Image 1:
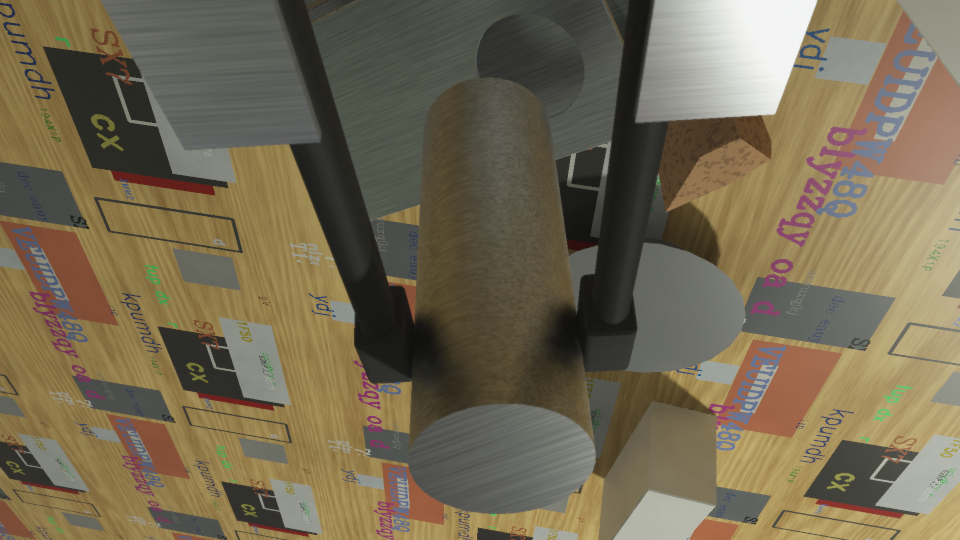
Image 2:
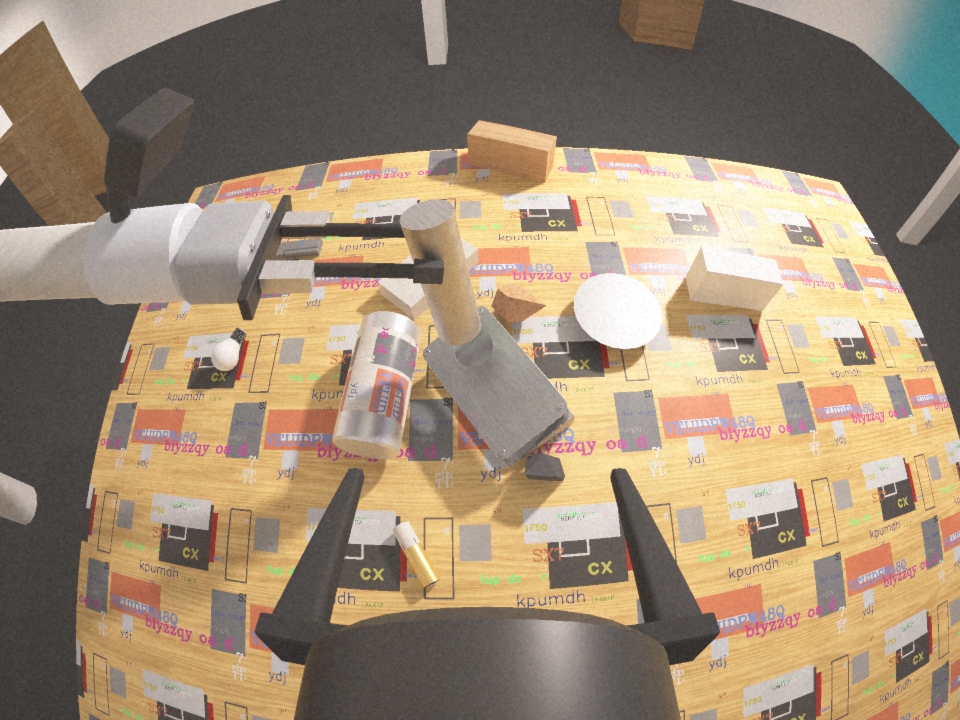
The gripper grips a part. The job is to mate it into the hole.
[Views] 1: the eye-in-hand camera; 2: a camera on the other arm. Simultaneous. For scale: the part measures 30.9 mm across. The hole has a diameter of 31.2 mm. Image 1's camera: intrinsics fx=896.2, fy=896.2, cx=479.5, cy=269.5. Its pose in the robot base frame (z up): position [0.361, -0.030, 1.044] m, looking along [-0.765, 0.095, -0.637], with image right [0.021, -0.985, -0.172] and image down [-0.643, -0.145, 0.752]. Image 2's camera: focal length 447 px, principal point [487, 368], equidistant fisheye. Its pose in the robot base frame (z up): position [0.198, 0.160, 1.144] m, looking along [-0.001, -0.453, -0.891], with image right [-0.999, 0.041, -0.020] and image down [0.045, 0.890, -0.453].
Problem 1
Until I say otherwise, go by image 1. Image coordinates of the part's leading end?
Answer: [487, 133]
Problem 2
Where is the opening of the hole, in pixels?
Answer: [528, 69]
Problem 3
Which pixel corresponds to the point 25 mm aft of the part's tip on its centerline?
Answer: [489, 197]
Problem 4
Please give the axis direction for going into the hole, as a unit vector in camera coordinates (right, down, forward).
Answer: [0.30, -0.57, 0.76]
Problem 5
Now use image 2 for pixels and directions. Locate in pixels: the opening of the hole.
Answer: [473, 347]
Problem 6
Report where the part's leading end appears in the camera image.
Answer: [459, 328]
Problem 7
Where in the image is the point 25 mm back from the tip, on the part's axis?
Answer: [451, 302]
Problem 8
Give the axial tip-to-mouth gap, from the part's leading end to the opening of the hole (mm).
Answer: 38.7
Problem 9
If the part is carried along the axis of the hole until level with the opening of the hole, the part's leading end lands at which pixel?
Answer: [473, 347]
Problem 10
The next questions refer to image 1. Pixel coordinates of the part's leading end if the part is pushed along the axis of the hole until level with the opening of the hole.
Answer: [528, 69]
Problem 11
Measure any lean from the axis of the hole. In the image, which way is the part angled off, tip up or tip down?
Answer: Tip up
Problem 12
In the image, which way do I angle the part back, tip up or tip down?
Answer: Tip down
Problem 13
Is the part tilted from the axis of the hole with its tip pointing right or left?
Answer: left
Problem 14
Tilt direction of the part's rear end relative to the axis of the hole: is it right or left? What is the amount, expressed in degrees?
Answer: 18 degrees right
